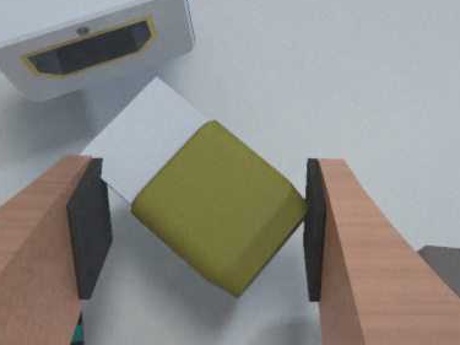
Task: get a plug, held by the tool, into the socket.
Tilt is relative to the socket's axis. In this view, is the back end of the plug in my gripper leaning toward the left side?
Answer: No

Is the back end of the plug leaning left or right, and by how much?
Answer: Right, 29°

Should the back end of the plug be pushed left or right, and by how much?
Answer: Left, 29°

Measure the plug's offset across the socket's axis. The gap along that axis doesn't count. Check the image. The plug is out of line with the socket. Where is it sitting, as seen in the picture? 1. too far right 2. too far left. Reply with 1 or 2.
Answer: 1

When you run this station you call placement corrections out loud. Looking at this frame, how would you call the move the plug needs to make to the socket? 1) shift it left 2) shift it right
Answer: 1

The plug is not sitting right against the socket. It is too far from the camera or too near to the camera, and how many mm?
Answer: Too far from the camera, by 9.2 mm.

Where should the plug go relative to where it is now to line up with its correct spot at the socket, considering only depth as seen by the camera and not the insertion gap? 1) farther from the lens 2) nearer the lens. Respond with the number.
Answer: 2
